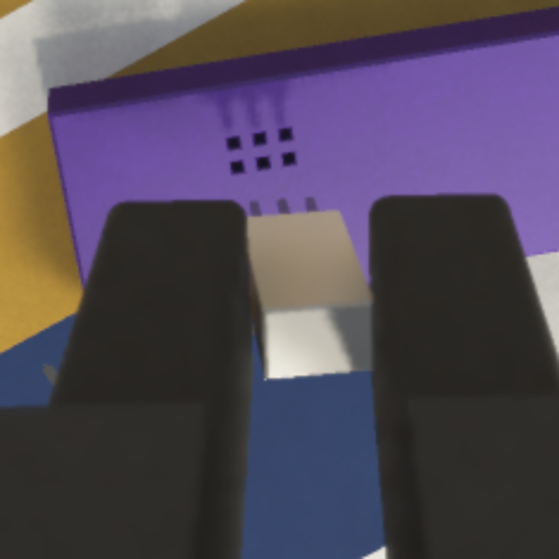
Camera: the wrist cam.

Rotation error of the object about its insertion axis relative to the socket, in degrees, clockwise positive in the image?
+6
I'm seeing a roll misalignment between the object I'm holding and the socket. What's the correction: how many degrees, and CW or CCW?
6° CCW
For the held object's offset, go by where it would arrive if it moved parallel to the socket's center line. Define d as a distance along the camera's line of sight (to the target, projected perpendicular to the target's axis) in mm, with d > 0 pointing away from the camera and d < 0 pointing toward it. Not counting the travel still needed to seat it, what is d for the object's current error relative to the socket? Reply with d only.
2.8
